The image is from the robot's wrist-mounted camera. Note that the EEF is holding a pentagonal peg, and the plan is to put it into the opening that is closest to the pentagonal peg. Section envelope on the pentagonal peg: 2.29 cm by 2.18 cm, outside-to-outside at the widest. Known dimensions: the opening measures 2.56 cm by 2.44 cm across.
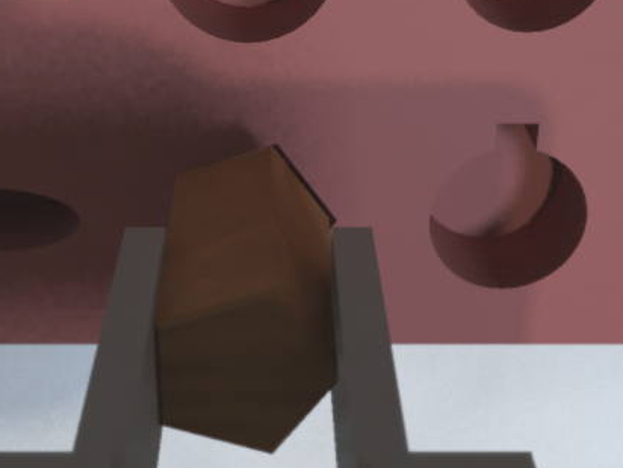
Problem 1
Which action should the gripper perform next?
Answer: Shift the pentagonal peg 4.7 mm farther from the camera. Then slide it straight in.
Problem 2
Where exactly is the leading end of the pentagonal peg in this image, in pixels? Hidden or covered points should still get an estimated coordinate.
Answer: (245, 216)
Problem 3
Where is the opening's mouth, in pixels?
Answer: (249, 220)
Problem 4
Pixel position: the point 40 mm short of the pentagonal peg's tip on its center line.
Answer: (240, 369)
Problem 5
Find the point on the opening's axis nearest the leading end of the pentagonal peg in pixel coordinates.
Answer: (249, 245)
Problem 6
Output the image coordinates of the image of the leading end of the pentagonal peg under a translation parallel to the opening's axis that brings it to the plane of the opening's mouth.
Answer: (246, 192)
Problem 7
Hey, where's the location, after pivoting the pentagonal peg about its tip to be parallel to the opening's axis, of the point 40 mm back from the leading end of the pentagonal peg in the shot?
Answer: (239, 369)
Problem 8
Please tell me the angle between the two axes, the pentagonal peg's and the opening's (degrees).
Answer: 0°
